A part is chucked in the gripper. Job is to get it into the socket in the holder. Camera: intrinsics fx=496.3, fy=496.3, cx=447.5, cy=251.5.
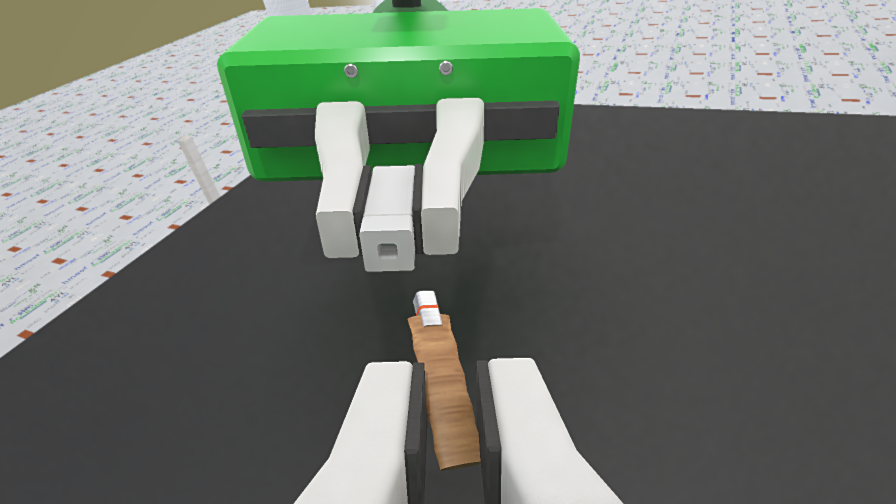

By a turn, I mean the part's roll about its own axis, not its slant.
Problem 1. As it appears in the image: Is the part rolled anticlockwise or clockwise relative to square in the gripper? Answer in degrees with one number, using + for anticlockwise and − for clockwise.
-17

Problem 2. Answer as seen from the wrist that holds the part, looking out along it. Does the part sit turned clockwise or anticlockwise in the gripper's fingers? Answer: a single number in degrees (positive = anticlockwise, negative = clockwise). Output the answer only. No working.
-17
